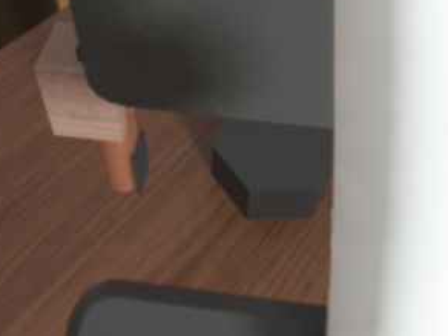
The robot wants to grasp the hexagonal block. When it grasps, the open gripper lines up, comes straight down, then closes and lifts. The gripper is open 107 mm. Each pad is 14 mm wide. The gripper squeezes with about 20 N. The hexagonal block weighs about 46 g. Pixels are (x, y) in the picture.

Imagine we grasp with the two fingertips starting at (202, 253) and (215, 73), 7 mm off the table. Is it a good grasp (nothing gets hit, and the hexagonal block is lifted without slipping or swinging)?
No.
